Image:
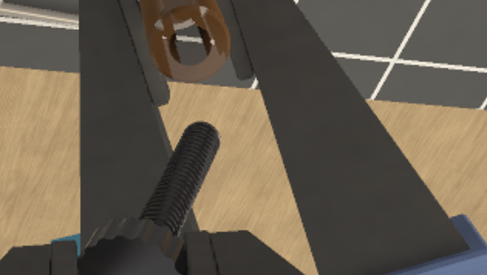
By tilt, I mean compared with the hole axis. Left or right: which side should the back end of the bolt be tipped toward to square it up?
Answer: Right

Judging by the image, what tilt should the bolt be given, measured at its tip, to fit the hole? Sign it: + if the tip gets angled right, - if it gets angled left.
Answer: -18°

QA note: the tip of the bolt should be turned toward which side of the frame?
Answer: Left

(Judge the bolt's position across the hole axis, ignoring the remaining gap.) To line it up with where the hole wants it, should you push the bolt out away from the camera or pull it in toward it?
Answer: Pull in

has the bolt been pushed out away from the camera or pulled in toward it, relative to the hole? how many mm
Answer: pushed out away from the camera, 8.7 mm

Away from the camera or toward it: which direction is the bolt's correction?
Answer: Toward the camera.
